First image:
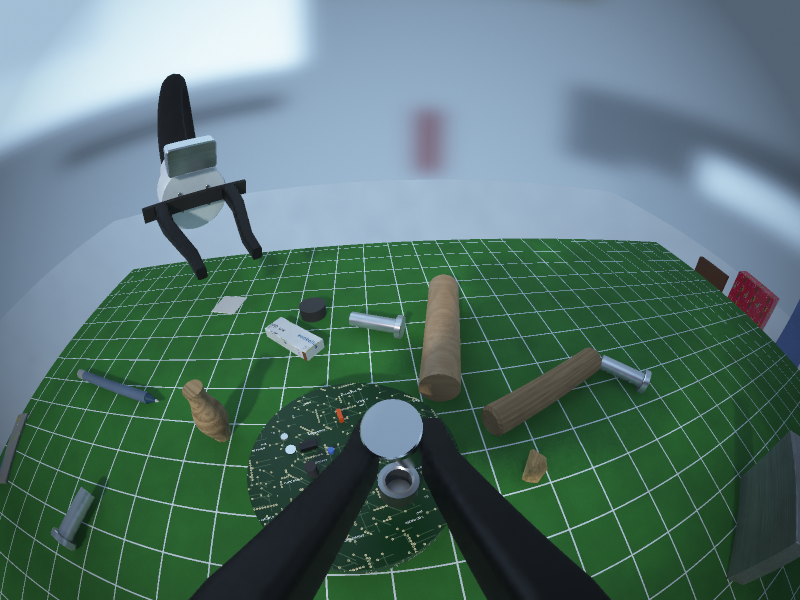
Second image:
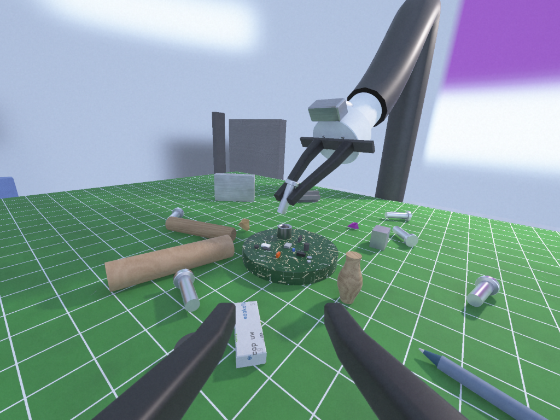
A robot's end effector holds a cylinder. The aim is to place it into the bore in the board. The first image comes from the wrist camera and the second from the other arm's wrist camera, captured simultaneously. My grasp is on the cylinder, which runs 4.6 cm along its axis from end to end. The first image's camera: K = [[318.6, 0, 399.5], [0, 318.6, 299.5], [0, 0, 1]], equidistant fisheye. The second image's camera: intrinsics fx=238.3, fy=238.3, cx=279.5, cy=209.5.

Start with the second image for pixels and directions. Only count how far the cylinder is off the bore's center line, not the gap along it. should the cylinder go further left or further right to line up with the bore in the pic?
further right

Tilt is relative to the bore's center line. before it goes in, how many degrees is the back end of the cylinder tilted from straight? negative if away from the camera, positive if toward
-6°

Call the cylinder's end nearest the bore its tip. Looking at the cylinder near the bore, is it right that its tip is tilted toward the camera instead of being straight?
Yes

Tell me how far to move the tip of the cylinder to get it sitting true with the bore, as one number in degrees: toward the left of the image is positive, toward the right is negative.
-18°

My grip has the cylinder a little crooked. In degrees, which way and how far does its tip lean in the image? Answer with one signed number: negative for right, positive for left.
18°

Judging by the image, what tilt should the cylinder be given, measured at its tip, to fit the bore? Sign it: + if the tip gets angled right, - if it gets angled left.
18°
